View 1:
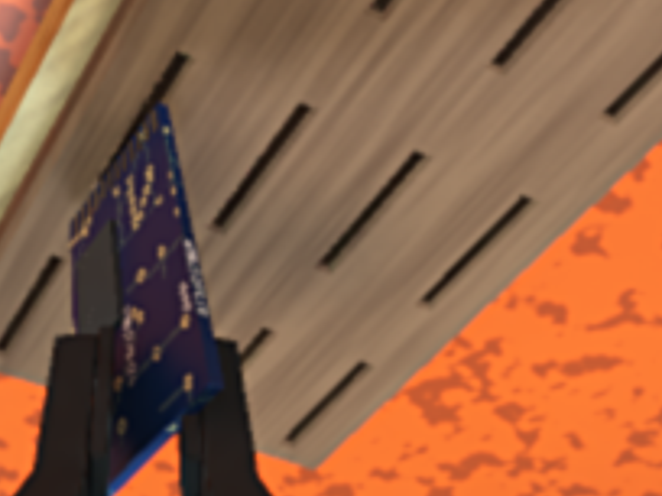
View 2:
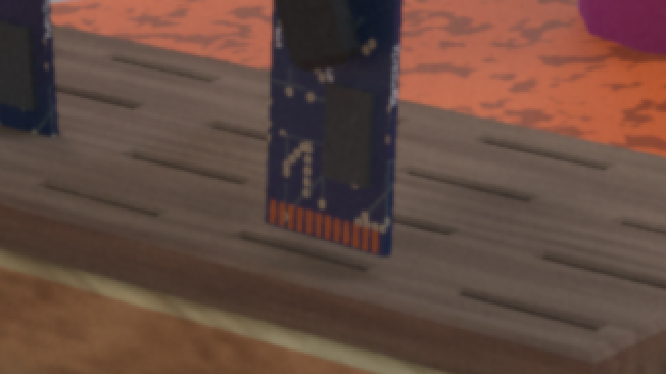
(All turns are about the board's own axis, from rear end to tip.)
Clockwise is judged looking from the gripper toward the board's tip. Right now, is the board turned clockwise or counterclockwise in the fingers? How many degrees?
30 deg clockwise
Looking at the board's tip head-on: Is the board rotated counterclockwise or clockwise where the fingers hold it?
counterclockwise
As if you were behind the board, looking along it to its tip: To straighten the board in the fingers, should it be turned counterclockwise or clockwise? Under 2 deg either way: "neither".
counterclockwise
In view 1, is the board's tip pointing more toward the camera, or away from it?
away
